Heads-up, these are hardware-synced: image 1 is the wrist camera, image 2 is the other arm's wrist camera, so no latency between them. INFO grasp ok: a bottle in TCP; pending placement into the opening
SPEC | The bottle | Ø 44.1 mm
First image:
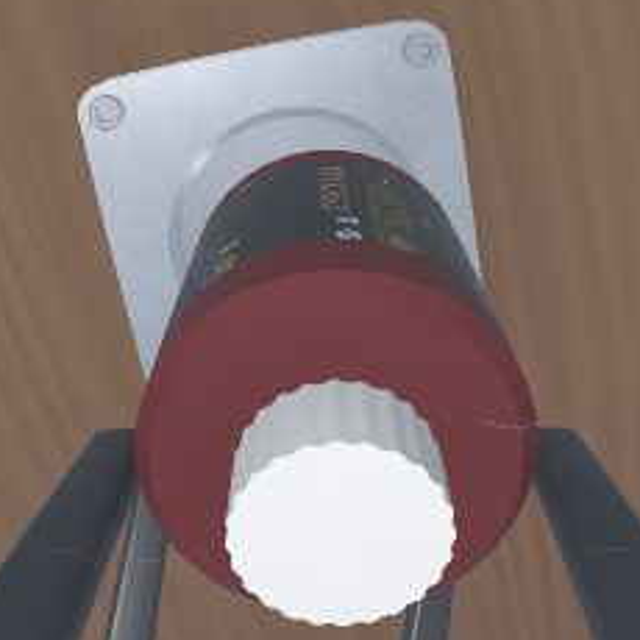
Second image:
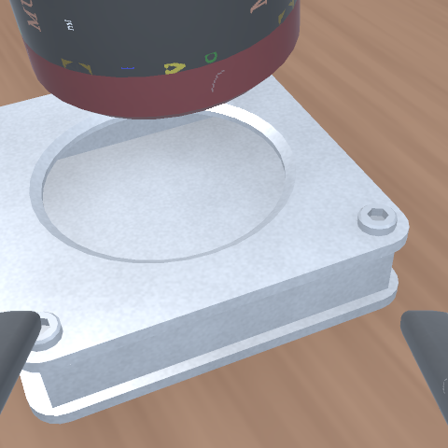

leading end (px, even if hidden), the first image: [328, 278]
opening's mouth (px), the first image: [301, 238]
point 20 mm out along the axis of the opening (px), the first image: [307, 267]
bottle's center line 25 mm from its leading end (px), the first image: [331, 341]
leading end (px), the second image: [165, 43]
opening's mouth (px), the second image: [162, 170]
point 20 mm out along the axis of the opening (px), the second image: [151, 76]
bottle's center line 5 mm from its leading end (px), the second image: [161, 15]
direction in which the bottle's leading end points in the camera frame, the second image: [0.11, 0.65, 0.76]
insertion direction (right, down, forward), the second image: [0.05, 0.71, 0.71]
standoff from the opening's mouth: 25.8 mm
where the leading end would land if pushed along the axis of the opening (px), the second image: [178, 168]
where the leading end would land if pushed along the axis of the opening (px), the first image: [317, 239]
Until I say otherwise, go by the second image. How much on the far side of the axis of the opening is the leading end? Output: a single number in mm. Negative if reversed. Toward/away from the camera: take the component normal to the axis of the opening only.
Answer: 0.0
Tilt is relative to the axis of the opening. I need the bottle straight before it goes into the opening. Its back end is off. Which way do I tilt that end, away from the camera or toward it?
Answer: Away from the camera.
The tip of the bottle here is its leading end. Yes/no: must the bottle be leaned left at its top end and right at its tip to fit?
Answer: no
